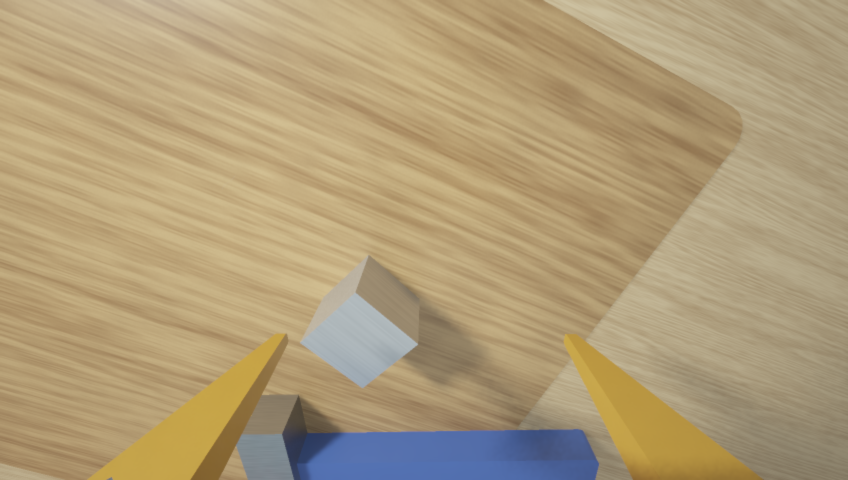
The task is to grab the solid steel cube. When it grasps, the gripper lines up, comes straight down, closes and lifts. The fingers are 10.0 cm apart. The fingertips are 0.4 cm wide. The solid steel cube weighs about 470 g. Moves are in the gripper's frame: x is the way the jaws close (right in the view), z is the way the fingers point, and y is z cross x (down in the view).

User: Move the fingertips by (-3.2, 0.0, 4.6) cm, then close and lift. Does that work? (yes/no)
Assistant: no
